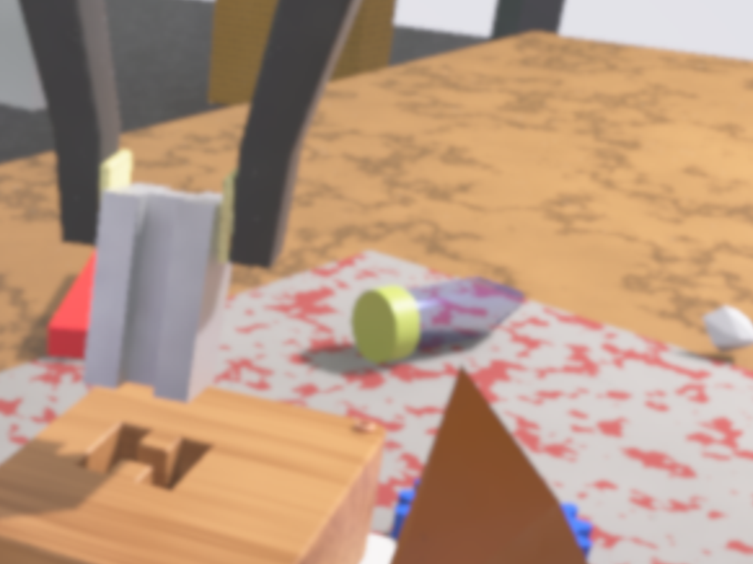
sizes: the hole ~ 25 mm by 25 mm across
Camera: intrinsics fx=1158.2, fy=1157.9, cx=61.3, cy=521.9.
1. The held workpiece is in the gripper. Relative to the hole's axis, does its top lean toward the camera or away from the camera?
away

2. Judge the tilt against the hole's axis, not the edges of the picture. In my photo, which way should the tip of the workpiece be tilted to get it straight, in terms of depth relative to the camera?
Away from the camera

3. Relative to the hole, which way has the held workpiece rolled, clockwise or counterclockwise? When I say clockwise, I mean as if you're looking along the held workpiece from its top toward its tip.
counterclockwise

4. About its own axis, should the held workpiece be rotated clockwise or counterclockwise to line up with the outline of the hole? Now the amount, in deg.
7° clockwise

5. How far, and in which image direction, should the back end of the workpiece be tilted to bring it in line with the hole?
4° to the left

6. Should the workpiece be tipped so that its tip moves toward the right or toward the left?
Its tip should move toward the right.

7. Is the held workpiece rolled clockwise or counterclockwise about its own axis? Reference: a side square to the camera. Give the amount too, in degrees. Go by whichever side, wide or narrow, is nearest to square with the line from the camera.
15° clockwise
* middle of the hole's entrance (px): (144, 454)
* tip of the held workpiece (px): (150, 381)
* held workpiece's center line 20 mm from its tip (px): (161, 296)
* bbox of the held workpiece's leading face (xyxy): [82, 364, 214, 401]
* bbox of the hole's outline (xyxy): [75, 424, 212, 486]
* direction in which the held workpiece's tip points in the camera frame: [-0.09, 0.92, 0.37]
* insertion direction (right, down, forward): [0.00, 0.85, 0.53]
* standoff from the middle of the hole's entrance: 19.5 mm
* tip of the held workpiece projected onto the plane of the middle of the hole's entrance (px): (146, 455)
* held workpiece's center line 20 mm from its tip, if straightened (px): (154, 300)
